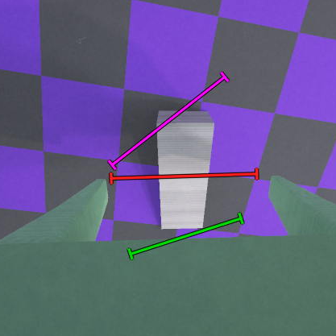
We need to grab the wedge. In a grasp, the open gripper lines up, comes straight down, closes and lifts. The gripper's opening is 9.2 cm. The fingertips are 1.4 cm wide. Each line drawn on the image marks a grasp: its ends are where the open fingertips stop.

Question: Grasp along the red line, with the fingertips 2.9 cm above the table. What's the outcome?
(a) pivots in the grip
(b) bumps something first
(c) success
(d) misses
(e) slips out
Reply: d
